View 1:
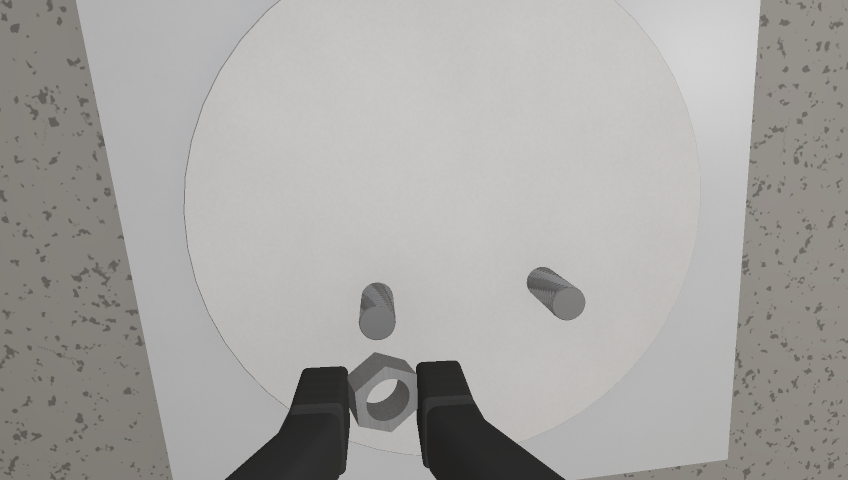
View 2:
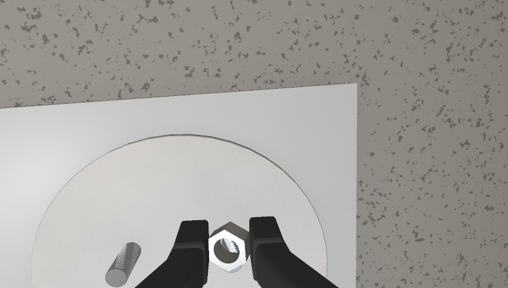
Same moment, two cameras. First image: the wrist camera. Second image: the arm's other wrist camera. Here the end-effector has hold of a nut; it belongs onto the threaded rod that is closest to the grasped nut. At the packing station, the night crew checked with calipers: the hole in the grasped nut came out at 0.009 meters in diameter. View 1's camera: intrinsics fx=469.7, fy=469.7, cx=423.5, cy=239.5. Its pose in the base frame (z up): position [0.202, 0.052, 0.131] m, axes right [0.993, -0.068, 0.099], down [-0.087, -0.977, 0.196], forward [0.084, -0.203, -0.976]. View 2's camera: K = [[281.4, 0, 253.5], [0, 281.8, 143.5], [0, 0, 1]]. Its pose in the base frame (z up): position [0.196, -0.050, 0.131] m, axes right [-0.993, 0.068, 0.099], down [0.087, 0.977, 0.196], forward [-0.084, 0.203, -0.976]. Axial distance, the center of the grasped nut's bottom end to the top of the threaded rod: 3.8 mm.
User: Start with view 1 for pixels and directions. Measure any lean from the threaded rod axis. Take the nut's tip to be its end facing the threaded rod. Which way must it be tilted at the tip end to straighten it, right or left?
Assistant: right
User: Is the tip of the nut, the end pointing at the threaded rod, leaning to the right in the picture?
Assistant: No
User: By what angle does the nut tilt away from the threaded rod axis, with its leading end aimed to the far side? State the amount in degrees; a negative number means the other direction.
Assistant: -2
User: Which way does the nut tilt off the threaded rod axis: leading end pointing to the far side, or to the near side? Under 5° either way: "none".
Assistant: none
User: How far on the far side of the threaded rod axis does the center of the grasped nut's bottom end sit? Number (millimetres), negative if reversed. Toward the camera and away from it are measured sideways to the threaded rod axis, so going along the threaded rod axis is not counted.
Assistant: 11.7
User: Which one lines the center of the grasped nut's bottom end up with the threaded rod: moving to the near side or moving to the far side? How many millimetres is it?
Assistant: 11.7 mm to the near side
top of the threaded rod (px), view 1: [377, 323]
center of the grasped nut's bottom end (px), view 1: [377, 383]
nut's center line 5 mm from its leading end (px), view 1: [385, 395]
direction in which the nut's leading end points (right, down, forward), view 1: [-0.41, -0.22, 0.89]
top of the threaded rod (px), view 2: [232, 264]
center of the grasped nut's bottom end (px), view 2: [232, 240]
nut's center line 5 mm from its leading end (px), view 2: [228, 248]
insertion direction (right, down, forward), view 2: [-0.10, -0.20, 0.98]
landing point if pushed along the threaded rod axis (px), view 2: [232, 235]
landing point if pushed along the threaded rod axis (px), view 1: [377, 374]
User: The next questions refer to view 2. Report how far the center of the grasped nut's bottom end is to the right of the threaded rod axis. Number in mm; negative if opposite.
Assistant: 0.5
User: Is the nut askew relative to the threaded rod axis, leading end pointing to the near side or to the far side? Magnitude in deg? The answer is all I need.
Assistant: 3° to the far side
